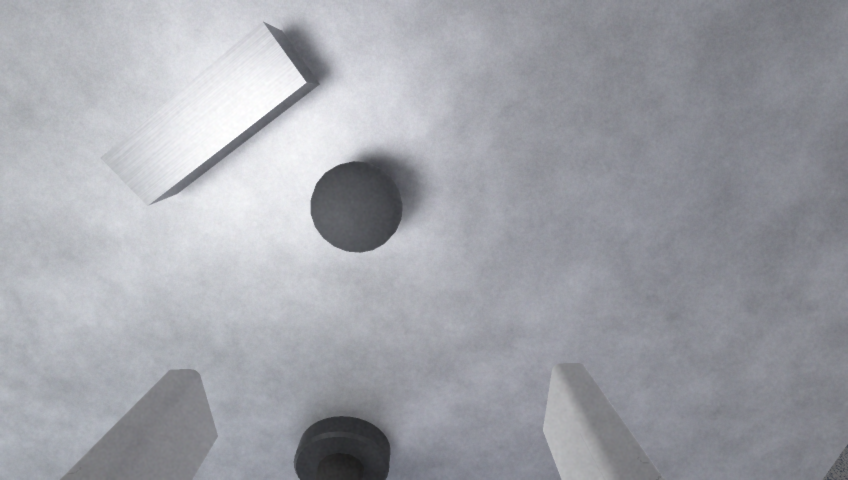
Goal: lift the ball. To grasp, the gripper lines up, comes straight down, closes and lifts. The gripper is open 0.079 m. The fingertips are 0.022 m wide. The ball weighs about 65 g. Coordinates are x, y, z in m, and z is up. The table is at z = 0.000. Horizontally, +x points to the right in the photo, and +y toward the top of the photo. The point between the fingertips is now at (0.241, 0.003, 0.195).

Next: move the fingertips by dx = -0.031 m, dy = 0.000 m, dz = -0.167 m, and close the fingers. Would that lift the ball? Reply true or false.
true
